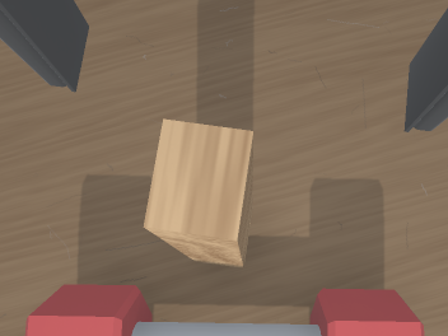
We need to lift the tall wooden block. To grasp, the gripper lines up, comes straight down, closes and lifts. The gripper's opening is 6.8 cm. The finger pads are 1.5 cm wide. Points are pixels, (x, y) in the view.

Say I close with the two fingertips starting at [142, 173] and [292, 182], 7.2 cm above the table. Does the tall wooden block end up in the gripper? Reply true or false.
true
